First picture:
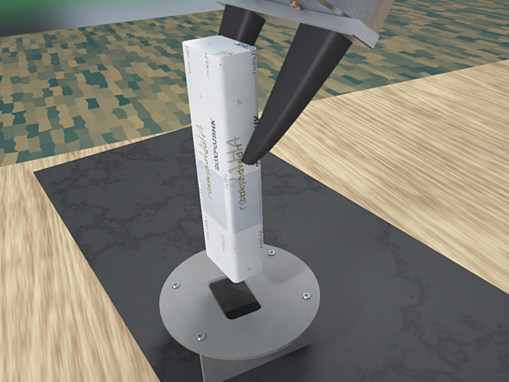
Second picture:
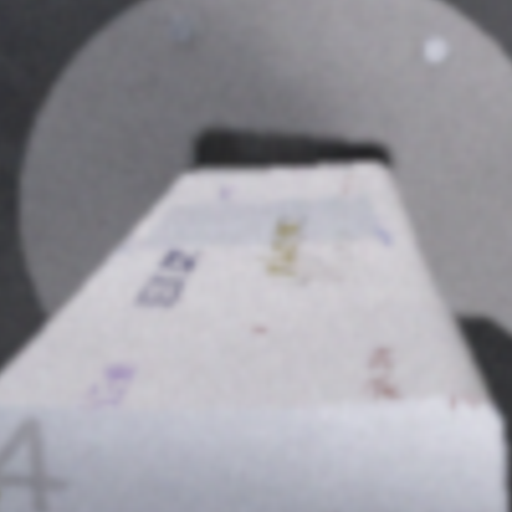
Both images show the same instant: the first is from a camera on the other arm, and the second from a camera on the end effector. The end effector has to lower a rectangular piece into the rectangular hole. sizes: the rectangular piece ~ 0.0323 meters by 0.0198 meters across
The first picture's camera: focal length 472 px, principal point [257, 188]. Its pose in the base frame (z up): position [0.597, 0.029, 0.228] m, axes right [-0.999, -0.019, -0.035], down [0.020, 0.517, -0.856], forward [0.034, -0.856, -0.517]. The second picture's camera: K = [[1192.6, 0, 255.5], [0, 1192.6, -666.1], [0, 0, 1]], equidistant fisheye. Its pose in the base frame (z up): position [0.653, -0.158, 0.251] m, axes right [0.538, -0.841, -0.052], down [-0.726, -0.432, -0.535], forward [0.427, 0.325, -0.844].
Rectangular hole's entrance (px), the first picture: [234, 294]
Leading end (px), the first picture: [234, 260]
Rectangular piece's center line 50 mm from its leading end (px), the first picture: [228, 182]
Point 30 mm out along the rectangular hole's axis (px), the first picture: [231, 253]
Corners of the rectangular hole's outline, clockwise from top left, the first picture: [207, 282], [239, 271], [263, 306], [228, 319]
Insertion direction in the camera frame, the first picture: [0.03, 0.86, 0.52]
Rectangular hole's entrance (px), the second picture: [288, 194]
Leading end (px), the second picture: [286, 229]
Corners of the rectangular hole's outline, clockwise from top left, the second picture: [196, 128], [393, 145], [381, 256], [183, 238]
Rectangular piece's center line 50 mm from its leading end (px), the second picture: [273, 305]
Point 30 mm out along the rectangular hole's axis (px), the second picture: [283, 224]
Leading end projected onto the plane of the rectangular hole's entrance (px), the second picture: [290, 205]
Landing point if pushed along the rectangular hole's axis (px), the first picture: [237, 292]

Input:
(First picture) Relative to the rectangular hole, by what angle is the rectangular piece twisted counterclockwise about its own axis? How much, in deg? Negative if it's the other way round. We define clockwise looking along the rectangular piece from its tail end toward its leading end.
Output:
9

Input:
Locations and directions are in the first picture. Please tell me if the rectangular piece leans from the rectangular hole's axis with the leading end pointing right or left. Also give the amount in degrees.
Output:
0°

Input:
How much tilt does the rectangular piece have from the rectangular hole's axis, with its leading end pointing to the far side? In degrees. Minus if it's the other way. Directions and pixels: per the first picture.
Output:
0
